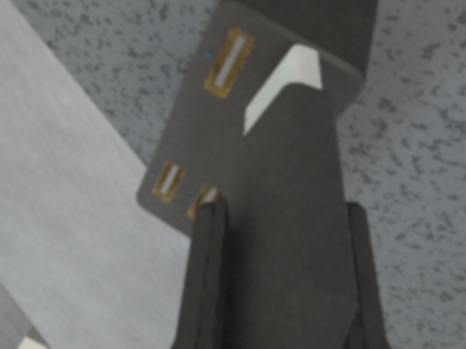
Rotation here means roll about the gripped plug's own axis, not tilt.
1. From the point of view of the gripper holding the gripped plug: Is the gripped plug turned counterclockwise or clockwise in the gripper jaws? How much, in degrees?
Clockwise, 27 degrees

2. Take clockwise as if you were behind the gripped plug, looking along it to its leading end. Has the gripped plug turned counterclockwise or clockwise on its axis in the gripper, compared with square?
Clockwise

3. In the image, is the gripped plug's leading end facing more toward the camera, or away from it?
Away
